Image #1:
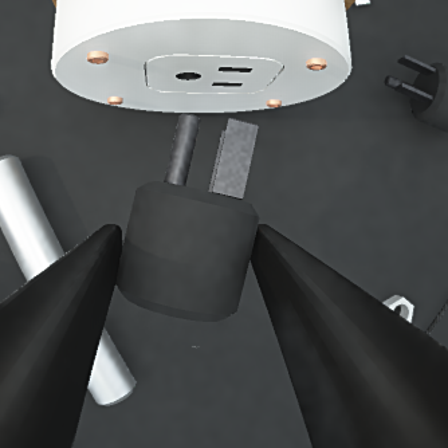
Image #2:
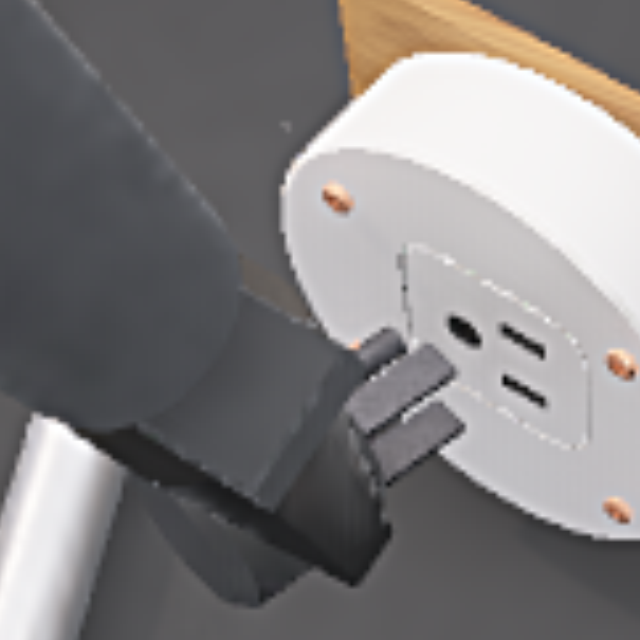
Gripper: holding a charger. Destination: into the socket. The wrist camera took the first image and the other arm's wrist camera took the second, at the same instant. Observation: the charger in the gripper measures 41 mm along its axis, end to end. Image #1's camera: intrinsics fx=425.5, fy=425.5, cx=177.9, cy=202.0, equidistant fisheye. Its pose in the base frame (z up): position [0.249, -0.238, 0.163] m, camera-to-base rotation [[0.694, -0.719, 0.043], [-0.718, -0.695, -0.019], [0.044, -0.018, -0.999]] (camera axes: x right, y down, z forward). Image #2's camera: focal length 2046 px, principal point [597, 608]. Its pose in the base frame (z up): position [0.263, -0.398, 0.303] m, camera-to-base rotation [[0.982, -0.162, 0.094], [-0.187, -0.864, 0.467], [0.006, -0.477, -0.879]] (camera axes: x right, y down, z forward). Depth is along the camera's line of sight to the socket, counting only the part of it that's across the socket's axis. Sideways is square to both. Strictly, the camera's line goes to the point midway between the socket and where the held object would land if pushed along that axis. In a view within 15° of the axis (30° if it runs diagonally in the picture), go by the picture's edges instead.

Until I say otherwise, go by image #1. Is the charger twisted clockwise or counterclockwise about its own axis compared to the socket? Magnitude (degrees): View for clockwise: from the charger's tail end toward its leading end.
Counterclockwise, 3 degrees
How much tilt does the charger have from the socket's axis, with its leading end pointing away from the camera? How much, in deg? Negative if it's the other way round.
2
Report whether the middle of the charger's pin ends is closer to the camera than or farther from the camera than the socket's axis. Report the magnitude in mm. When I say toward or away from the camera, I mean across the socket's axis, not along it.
Closer, 13.1 mm
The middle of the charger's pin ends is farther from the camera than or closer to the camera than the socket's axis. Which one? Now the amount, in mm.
Closer, 13.1 mm
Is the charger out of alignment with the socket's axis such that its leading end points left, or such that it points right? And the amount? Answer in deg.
Right, 13 degrees
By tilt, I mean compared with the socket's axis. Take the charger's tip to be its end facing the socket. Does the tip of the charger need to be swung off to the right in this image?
No.
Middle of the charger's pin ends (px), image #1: [216, 122]
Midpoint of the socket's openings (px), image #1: [211, 76]
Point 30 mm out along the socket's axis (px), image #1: [212, 193]
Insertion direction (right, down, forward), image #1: [0.00, -1.00, 0.02]
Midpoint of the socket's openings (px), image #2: [495, 350]
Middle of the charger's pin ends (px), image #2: [424, 363]
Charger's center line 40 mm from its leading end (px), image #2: [189, 529]
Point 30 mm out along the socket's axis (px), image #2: [368, 492]
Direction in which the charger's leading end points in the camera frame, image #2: [0.75, -0.58, 0.32]
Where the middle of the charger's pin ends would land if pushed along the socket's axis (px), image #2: [488, 293]
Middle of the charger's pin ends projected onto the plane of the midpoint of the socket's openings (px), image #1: [215, 59]
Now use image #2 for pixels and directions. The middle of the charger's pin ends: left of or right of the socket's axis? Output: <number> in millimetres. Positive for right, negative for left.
-6.1
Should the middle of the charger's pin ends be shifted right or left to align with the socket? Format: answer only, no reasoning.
Right
